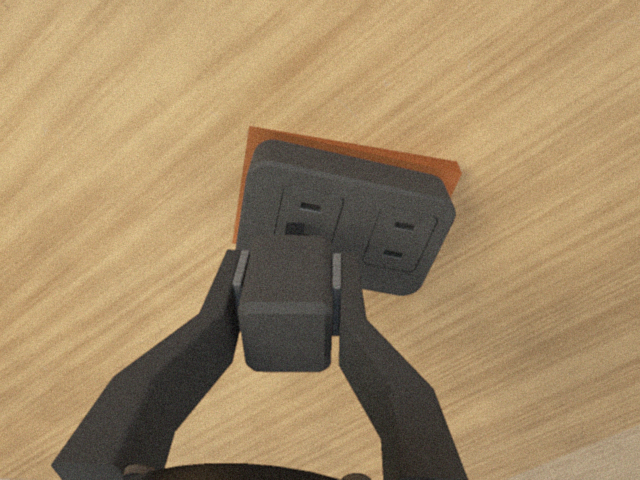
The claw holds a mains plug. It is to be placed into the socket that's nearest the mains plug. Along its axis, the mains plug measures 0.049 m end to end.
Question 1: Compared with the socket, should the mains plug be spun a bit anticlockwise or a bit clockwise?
clockwise

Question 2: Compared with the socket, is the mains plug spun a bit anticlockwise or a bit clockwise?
anticlockwise

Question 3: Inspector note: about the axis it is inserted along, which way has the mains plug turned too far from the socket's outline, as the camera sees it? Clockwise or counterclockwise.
counterclockwise

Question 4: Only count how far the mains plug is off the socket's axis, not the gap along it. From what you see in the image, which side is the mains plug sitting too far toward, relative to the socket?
The left

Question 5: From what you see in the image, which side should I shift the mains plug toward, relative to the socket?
The right

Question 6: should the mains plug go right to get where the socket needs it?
yes

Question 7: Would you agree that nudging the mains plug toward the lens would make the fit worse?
No

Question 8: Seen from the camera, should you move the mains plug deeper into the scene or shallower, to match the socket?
Shallower
